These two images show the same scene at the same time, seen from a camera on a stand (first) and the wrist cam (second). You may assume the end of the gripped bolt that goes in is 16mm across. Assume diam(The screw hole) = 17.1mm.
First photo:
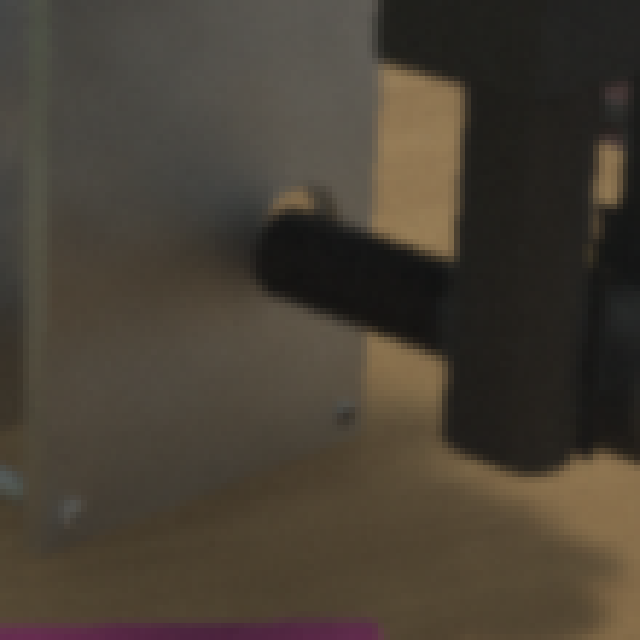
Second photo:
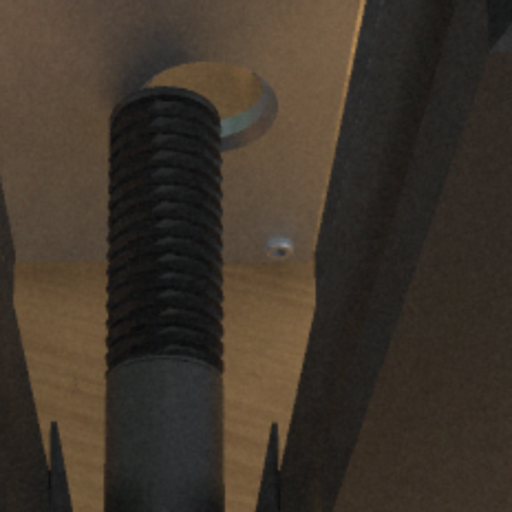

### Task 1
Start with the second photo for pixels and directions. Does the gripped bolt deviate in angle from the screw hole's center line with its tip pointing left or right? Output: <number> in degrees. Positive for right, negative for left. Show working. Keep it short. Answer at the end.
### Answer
Tip at [165, 119]
50 mm back along its center line: [164, 453]
If it were straight, that would be at [164, 453]
The difference has a component of 0.0 px right
At about 7.72 px/mm, that's 0.0 / 7.72 = 0.0 mm
Its tail end leans asin(0.0 / 50) = 0° that way
Answer: 0
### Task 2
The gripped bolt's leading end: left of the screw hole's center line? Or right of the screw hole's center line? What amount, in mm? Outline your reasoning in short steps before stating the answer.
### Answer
Tip at [165, 119], screw hole at [205, 110]
Gap along the axis ≈ 1.6 mm
Pushed straight in, it lands at [165, 109]
Its miss has a component of 40.3 px left
Scale that way ≈ 7.17 px/mm
Offset = 40.3 / 7.17 = 5.6 mm
Answer: 5.6 mm left
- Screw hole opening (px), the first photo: [299, 241]
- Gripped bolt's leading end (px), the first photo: [282, 250]
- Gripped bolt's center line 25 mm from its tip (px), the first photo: [395, 290]
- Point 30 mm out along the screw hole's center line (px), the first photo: [434, 288]
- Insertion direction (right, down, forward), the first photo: [-0.76, -0.25, 0.60]
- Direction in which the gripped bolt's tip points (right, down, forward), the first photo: [-0.76, -0.25, 0.60]
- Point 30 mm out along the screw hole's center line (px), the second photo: [206, 303]
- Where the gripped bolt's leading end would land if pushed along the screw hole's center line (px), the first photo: [276, 248]
